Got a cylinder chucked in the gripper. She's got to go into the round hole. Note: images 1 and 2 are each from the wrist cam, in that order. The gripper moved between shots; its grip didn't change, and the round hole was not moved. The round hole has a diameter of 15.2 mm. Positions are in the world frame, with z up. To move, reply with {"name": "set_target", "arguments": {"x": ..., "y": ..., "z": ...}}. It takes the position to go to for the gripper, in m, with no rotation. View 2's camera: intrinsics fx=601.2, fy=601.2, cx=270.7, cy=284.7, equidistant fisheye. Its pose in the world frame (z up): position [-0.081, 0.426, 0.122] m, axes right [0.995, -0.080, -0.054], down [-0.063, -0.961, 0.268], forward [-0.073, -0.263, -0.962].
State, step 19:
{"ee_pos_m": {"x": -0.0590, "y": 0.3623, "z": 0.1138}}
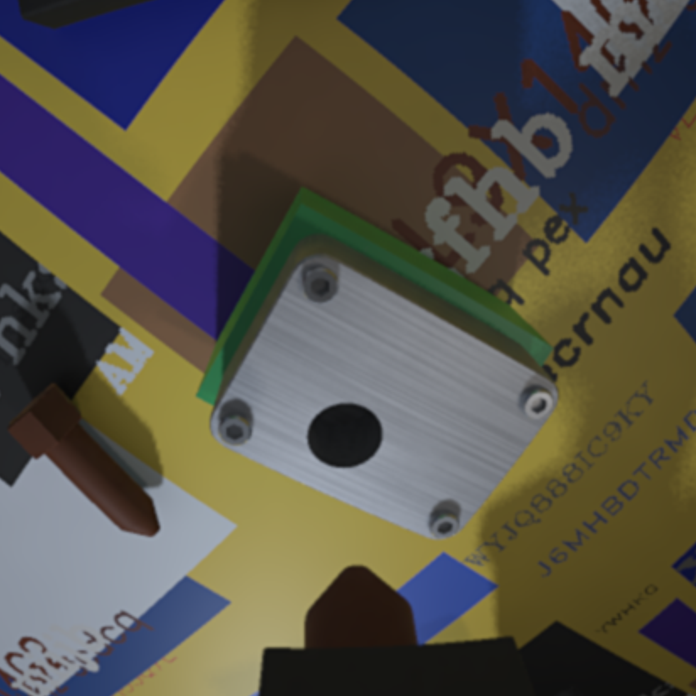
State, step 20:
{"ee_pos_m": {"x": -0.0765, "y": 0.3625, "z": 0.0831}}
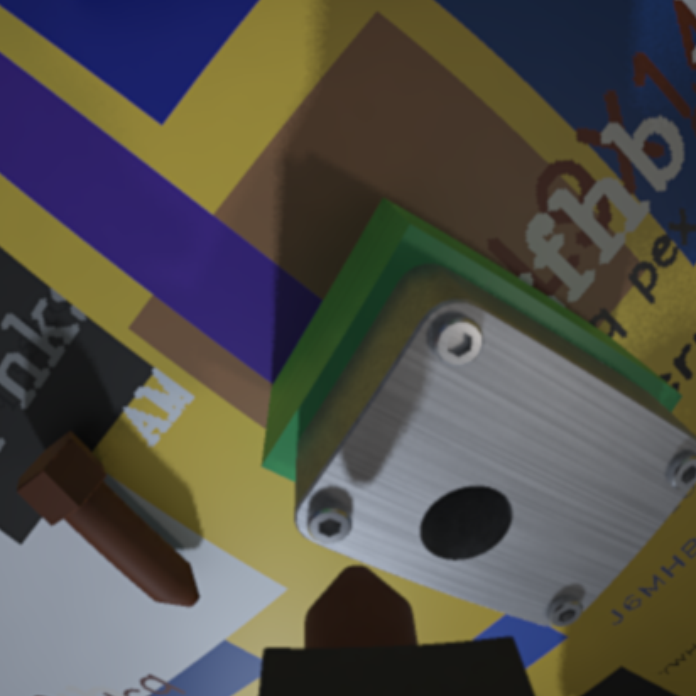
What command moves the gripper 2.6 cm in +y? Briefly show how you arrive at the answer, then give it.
Now at {"x": -0.0765, "y": 0.3625, "z": 0.0831}
Move by {"x": 0.0000, "y": 0.0260, "z": 0.0000}
x: -0.0765 + 0.0000 = -0.0765
y: 0.3625 + 0.0260 = 0.3885
z: 0.0831 + 0.0000 = 0.0831
Answer: {"name": "set_target", "arguments": {"x": -0.0765, "y": 0.3885, "z": 0.0831}}
